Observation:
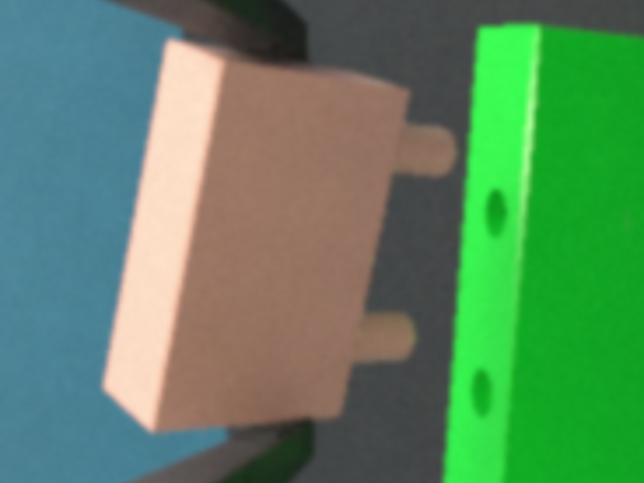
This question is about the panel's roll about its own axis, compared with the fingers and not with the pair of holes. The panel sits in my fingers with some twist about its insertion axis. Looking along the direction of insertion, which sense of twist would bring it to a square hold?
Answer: Counterclockwise
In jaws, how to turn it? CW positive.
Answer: -17°
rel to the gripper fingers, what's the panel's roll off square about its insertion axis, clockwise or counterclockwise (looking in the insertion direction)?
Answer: clockwise
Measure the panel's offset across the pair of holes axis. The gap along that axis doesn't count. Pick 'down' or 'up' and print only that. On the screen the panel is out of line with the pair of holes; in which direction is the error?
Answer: up
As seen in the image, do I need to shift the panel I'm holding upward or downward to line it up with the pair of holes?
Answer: downward
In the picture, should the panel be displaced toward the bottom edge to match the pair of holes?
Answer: Yes
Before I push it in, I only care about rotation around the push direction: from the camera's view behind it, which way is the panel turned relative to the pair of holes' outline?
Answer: Clockwise
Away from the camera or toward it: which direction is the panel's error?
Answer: Toward the camera.
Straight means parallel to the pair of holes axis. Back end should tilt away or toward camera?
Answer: away
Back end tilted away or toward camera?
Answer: toward
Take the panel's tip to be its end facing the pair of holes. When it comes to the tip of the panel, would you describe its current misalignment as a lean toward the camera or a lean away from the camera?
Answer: Away
